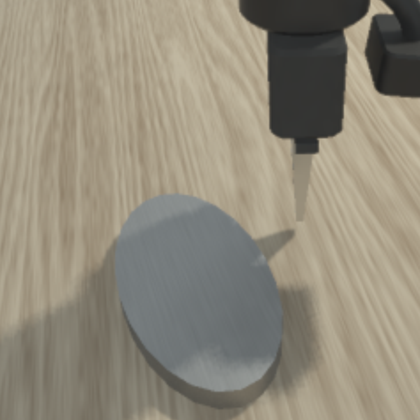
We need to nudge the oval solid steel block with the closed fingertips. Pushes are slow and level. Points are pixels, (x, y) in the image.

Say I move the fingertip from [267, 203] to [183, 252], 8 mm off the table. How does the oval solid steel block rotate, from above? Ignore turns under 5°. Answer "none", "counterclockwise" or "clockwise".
counterclockwise
